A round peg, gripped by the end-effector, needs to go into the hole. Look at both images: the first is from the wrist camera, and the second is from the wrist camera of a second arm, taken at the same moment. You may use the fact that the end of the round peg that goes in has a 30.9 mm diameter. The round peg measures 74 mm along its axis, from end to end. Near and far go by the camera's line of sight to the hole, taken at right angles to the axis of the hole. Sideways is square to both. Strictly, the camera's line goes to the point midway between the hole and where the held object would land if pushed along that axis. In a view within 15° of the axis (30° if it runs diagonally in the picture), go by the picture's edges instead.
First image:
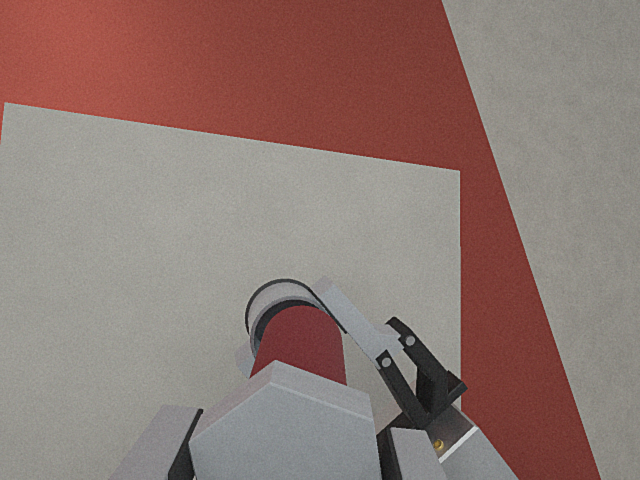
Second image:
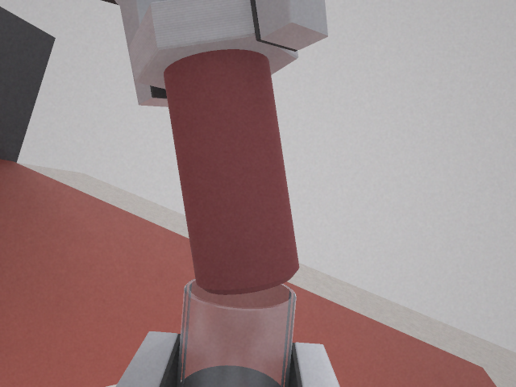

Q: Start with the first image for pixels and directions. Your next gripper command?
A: Tilt the round peg's tail end 13.1° right and 2.9° towards the camera, pivoting on its leading end. Shift the round peg 2.7 mm left and 1.7 mm towards the camera. Then guide it straight in.
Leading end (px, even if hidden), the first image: x=302, y=341
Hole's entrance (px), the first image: x=293, y=337
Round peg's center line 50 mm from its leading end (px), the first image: x=294, y=417
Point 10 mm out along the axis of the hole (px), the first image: x=296, y=345
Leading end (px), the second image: x=248, y=279
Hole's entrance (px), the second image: x=240, y=288
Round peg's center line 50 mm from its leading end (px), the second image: x=223, y=112
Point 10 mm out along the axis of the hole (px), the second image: x=243, y=256
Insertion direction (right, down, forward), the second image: [-0.08, 1.00, 0.04]
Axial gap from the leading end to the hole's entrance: 3.8 mm
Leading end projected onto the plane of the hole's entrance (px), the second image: x=247, y=291
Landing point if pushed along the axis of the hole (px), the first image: x=301, y=338
